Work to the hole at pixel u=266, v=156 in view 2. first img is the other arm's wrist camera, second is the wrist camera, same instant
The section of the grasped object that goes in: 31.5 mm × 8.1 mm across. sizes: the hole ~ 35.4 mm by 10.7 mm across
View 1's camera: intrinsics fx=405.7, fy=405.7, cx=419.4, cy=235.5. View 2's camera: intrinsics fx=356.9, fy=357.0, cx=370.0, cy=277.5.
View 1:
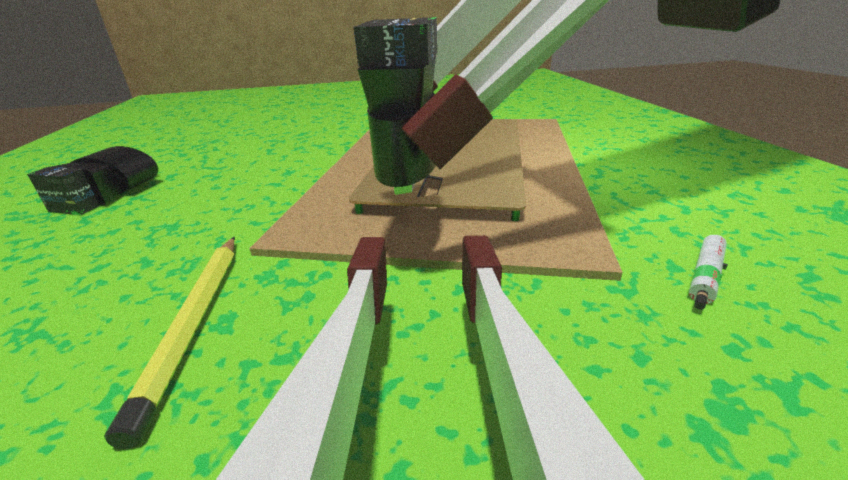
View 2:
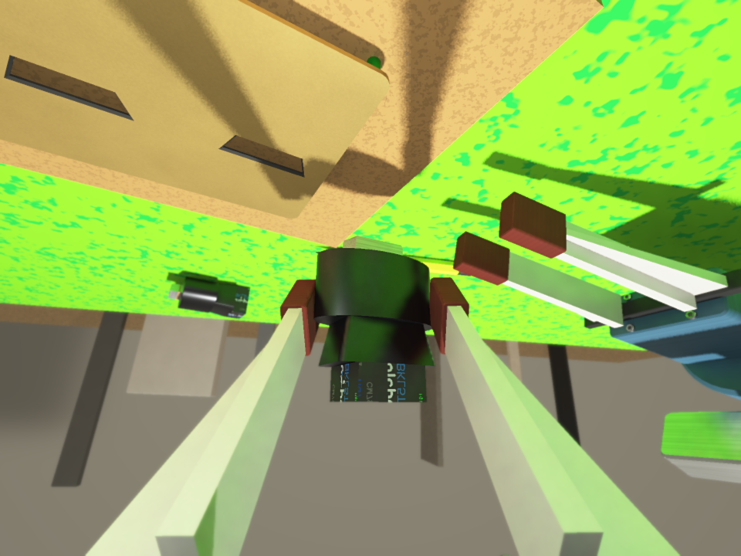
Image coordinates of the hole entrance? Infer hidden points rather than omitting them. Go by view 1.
(431, 185)
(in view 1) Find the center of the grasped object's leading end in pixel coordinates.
(408, 181)
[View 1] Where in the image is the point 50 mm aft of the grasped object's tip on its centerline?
(401, 78)
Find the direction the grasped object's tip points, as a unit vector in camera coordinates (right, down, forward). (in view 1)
[0.05, 0.84, 0.53]
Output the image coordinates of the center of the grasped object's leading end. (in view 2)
(376, 243)
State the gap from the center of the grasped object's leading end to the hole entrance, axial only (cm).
2.6 cm
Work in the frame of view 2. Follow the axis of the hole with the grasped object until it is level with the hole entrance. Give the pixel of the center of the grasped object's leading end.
(377, 196)
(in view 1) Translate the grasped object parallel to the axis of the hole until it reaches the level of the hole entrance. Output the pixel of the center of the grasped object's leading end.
(411, 226)
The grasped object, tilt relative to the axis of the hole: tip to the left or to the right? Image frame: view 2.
Left
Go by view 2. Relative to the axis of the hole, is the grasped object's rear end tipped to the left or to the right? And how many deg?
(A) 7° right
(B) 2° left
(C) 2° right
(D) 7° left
C
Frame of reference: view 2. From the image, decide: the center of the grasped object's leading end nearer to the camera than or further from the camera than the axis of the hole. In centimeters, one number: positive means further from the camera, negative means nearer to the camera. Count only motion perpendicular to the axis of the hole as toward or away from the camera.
2.0
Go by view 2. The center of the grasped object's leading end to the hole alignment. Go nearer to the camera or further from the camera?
Nearer
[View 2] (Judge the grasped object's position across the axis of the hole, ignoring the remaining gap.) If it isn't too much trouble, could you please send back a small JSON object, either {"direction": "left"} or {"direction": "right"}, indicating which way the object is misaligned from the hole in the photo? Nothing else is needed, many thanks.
{"direction": "right"}
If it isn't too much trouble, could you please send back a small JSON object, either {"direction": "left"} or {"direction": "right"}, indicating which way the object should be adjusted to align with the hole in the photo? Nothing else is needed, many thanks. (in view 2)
{"direction": "left"}
